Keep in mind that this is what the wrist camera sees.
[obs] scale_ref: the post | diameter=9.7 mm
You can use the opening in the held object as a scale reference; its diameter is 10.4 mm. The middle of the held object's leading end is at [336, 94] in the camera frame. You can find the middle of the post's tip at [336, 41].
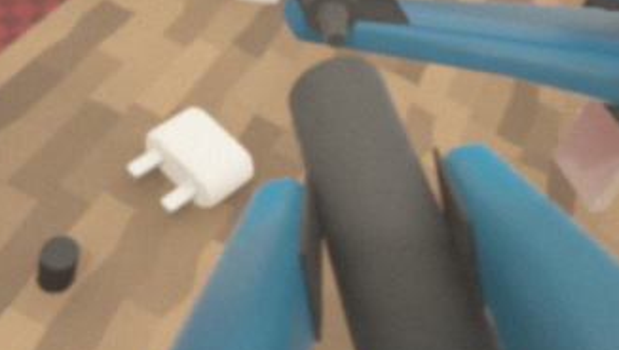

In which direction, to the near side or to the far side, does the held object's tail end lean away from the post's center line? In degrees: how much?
0°
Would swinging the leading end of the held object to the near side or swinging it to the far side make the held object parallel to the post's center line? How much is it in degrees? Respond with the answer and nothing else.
0°
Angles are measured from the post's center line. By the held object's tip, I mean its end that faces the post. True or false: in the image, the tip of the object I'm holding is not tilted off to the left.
False
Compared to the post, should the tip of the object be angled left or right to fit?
Right.
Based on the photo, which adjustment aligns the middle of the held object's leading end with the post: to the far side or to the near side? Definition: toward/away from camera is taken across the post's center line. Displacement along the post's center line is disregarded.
far side
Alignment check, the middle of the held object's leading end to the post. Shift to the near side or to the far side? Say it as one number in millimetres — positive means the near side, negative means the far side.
-1
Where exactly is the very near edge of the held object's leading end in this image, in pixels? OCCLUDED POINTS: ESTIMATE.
[330, 56]
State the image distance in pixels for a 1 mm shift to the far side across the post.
5.2
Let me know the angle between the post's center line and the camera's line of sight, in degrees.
39°
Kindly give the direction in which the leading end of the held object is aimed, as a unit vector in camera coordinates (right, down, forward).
[-0.27, -0.55, 0.79]
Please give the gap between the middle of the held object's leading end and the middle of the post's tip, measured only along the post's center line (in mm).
13 mm
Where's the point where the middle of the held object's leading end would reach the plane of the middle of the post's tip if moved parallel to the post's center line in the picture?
[328, 37]
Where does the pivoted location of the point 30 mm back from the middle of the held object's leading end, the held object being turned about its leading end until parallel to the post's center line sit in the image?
[363, 286]
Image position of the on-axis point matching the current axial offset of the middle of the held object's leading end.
[344, 98]
